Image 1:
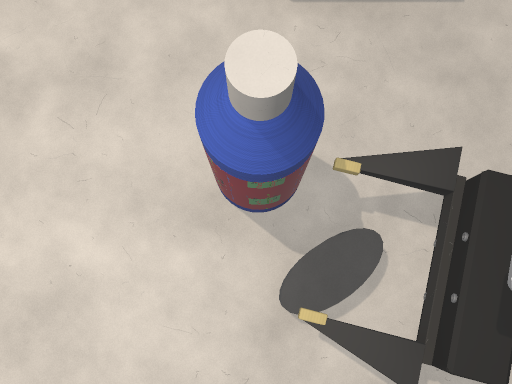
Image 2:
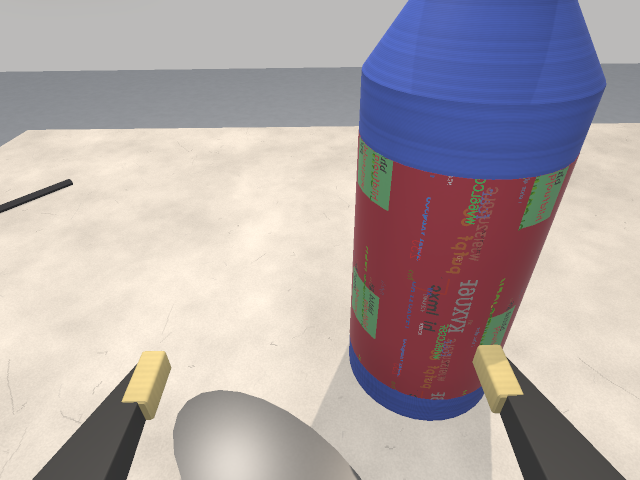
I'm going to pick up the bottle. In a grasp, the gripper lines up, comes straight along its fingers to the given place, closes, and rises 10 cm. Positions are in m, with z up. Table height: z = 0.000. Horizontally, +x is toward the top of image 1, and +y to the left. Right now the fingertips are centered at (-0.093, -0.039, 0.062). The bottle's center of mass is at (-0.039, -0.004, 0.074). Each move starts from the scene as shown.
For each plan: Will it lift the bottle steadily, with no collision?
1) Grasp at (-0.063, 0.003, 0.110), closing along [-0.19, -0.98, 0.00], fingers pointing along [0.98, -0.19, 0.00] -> No
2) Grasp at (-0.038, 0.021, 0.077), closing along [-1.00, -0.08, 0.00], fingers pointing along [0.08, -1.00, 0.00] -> No
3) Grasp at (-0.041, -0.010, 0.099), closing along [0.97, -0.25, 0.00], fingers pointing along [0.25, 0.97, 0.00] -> Yes
